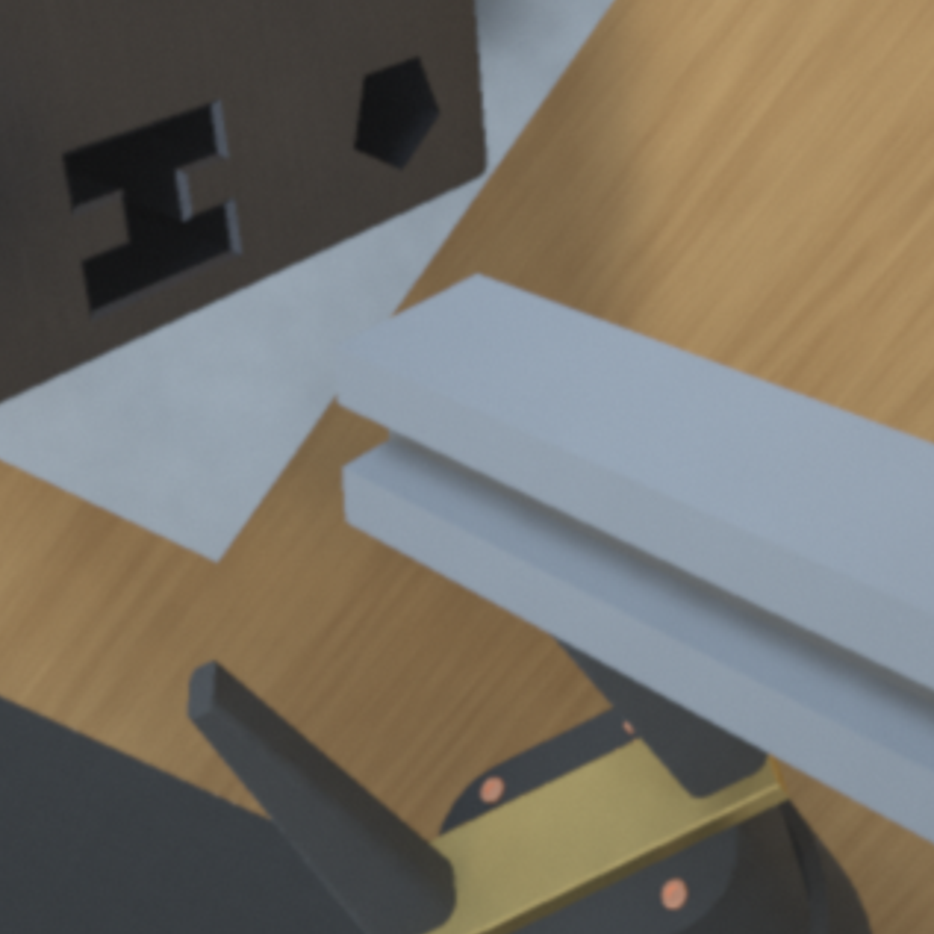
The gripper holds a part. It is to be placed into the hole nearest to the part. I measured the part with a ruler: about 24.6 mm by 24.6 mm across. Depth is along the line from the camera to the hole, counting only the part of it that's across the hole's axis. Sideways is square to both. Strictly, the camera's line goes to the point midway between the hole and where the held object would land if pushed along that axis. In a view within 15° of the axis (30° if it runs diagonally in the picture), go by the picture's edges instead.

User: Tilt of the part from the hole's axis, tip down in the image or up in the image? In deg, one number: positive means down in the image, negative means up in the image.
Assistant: -1
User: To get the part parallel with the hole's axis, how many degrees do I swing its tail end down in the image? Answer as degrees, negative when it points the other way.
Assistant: -1
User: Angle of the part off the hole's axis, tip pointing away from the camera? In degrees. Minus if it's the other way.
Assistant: -1
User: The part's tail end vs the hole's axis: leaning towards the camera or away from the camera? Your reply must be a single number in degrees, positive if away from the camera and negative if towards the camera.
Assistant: 1
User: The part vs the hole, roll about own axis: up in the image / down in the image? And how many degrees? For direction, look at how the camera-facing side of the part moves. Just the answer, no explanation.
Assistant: 2° up
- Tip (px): (414, 393)
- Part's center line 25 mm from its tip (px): (560, 460)
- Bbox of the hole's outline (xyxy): [70, 111, 234, 306]
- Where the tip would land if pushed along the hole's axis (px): (150, 284)
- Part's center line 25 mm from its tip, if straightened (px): (560, 454)
